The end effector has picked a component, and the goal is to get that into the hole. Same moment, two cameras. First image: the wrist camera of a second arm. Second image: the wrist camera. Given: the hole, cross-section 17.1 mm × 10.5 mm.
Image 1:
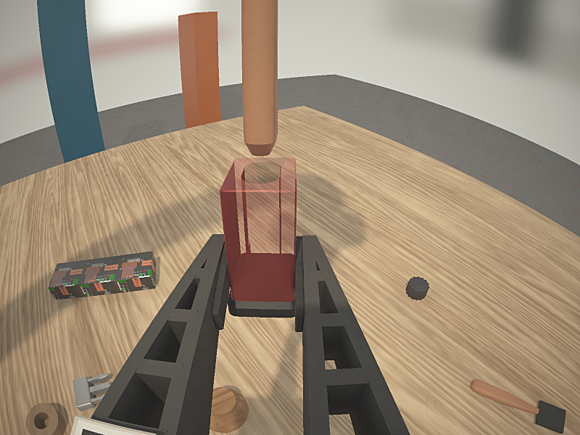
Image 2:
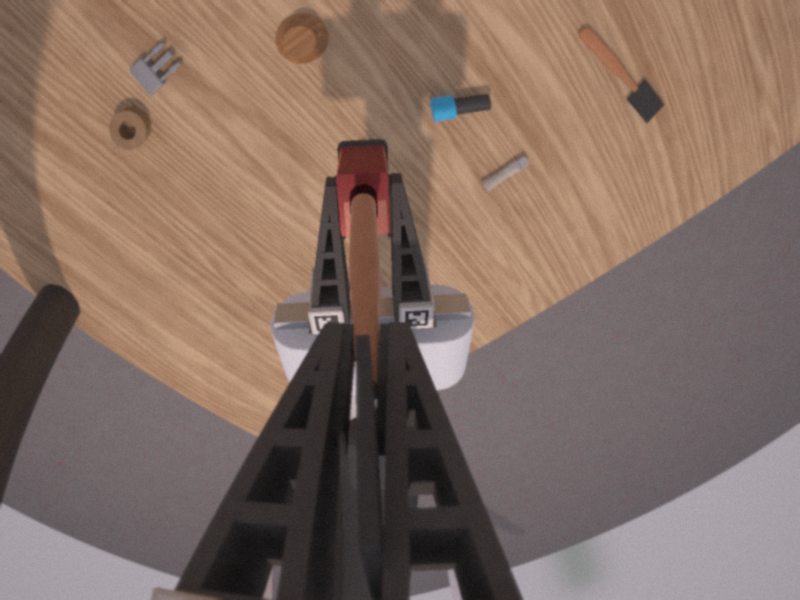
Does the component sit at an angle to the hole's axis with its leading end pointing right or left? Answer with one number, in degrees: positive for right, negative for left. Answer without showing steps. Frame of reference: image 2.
0

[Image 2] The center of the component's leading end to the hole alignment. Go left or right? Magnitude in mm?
0.0 mm

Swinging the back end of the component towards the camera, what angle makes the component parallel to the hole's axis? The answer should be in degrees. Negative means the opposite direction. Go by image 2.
0

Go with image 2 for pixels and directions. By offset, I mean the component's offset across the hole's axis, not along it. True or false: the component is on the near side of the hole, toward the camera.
True

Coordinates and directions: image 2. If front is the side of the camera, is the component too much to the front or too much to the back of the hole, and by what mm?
Too much to the front, 1.0 mm.

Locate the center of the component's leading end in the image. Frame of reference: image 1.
(261, 151)

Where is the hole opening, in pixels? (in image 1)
(261, 171)

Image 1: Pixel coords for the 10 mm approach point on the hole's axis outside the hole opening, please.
(260, 136)

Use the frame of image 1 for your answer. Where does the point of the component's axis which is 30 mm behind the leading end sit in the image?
(260, 39)

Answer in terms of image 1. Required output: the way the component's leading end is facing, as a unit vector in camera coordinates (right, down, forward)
[-0.01, 0.88, 0.48]

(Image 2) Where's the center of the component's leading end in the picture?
(363, 208)

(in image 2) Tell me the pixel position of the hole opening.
(363, 205)

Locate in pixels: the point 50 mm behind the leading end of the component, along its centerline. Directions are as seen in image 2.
(365, 285)

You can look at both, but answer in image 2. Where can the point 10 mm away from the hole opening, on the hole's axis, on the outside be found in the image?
(363, 216)

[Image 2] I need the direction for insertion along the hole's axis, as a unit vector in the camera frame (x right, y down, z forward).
[-0.07, -0.58, 0.81]

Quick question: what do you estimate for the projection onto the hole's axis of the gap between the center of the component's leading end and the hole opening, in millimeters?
5.7 mm

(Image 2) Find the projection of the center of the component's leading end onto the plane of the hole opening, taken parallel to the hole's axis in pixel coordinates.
(363, 202)

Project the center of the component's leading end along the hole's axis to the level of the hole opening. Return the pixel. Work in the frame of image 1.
(262, 170)
